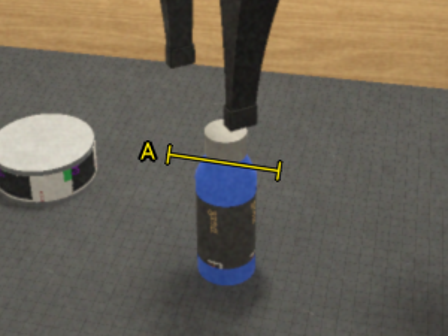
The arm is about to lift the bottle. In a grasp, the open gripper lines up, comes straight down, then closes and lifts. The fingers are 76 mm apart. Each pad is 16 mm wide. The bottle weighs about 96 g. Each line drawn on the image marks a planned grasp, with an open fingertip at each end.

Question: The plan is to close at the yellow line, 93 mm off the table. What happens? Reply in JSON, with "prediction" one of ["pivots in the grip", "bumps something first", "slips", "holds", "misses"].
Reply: {"prediction": "holds"}
